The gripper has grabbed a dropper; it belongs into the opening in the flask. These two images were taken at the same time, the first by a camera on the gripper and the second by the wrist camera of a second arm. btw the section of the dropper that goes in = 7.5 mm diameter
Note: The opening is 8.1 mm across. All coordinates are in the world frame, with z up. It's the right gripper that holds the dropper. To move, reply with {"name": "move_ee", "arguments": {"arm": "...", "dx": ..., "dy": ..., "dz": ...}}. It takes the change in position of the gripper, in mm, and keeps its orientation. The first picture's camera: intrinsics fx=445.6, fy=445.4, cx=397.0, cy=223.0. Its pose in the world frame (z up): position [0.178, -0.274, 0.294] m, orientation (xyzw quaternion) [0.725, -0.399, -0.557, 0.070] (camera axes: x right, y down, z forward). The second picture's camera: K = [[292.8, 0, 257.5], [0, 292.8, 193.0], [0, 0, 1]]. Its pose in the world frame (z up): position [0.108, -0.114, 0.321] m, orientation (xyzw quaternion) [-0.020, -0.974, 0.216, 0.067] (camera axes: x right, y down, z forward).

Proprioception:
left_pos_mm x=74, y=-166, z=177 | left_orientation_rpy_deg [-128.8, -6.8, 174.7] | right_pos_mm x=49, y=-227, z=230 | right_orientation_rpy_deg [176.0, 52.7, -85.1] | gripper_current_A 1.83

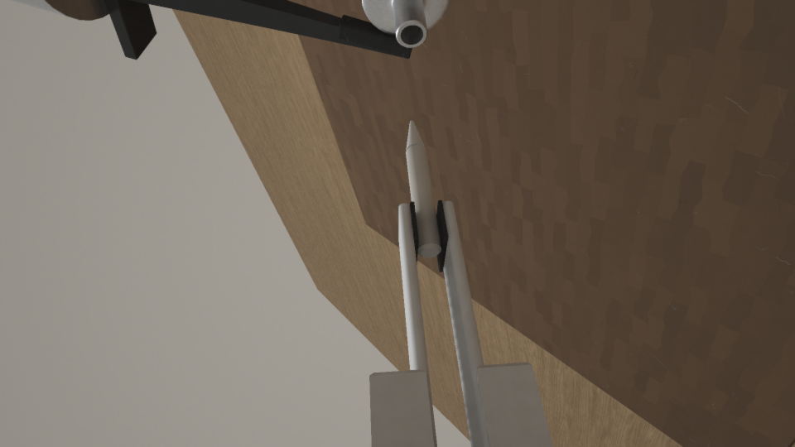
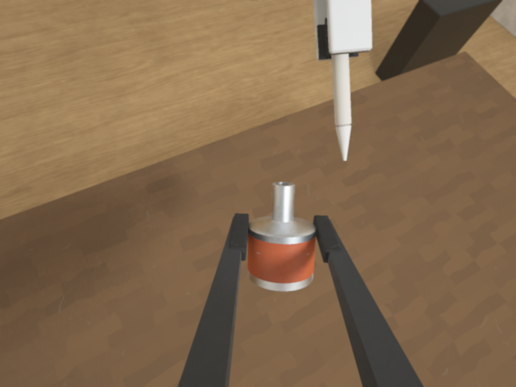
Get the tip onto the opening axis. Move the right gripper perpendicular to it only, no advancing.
{"name": "move_ee", "arguments": {"arm": "right", "dx": 32, "dy": 1, "dz": 1}}

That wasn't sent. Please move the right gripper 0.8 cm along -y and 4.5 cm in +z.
{"name": "move_ee", "arguments": {"arm": "right", "dx": 0, "dy": -8, "dz": 45}}
